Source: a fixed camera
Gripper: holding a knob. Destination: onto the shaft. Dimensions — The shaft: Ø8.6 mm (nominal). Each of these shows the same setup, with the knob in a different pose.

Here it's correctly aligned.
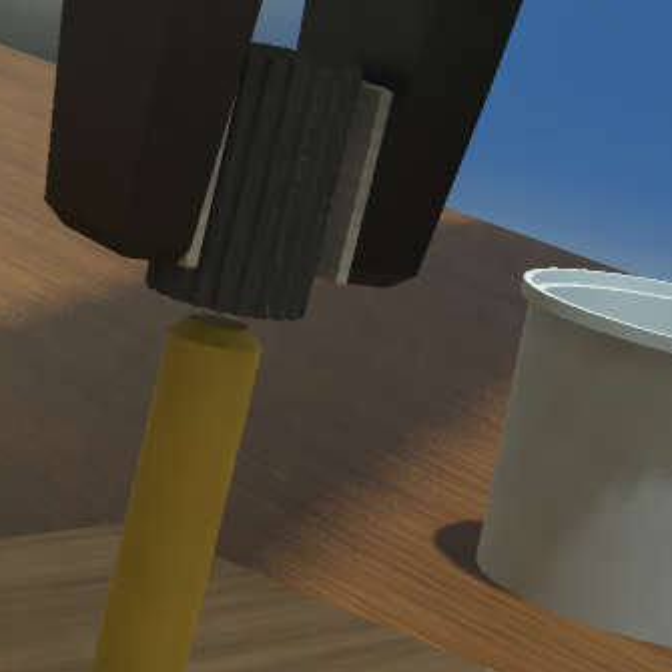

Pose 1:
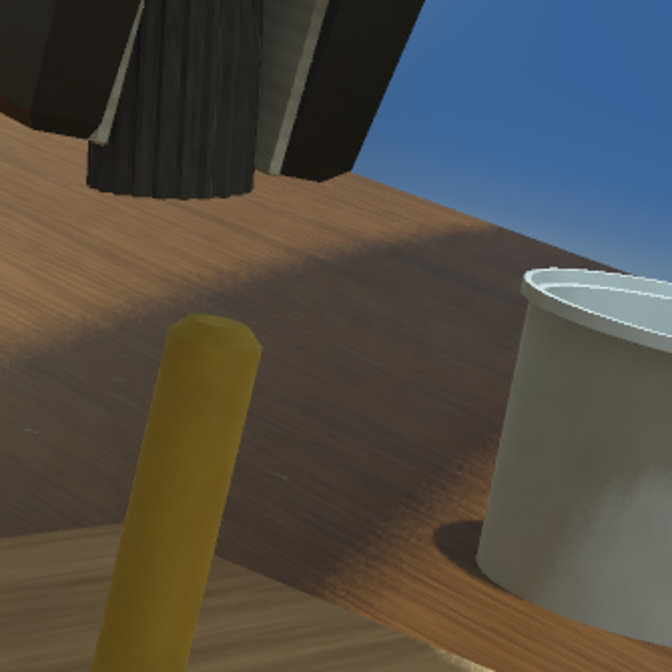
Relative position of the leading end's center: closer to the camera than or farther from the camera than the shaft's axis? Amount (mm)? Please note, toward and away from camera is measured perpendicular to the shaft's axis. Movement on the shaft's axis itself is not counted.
closer, 3.0 mm
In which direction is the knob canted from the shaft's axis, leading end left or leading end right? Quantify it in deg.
right, 10°
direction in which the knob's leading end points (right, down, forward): [-0.01, 0.96, 0.28]

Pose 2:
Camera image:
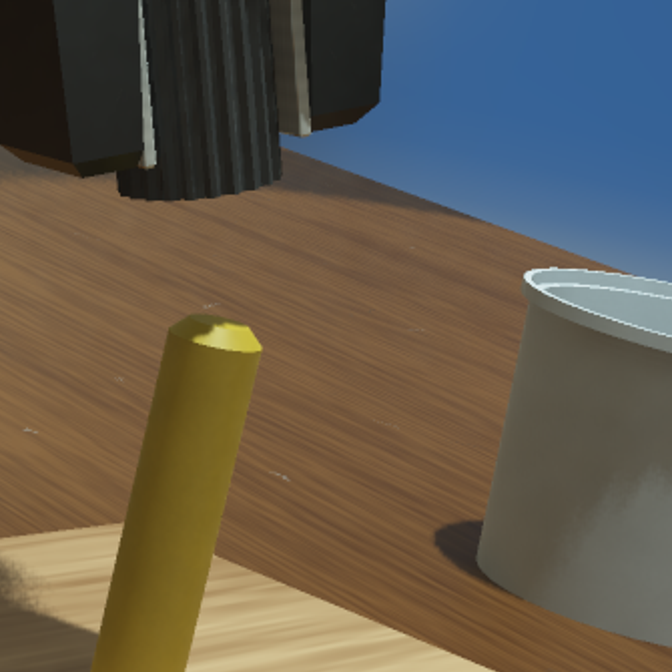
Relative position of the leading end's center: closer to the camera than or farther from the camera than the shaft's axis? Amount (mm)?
farther, 1.0 mm
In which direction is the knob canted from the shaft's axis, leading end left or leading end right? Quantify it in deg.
right, 17°
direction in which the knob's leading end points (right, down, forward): [0.13, 0.95, 0.30]

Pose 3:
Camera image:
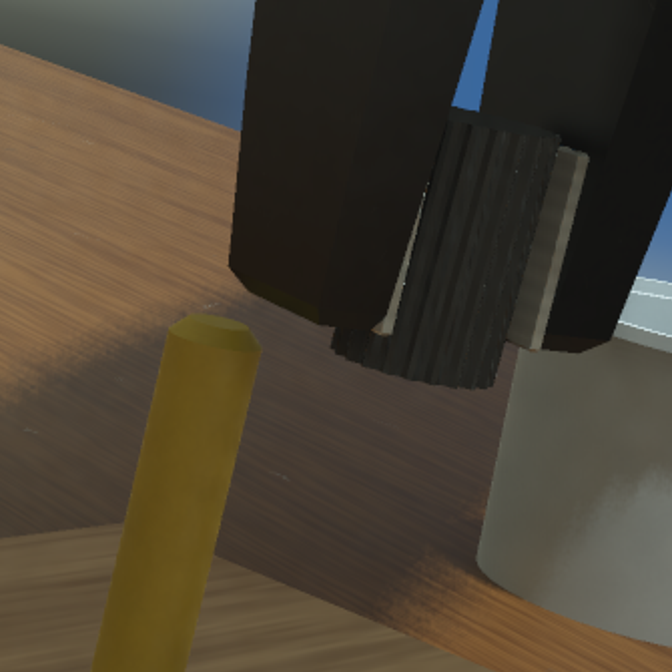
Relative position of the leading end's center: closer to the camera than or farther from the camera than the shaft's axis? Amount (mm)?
closer, 1.5 mm
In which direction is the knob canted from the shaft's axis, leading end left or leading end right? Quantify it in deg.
left, 1°
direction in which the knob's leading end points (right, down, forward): [-0.19, 0.94, 0.28]
